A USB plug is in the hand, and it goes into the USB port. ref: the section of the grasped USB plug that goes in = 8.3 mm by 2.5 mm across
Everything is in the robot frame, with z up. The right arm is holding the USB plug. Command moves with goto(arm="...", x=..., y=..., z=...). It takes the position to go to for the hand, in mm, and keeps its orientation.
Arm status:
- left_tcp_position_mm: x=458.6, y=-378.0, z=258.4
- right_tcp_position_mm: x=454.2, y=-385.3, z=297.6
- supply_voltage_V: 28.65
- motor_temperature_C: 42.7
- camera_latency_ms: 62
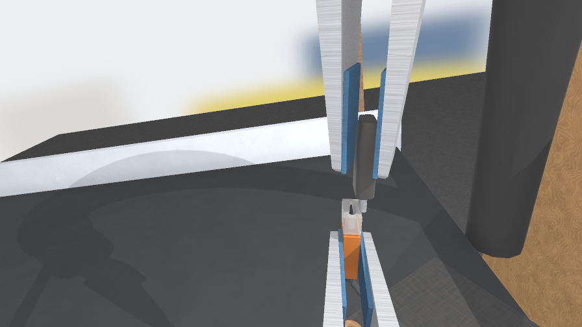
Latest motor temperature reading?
42.7 C
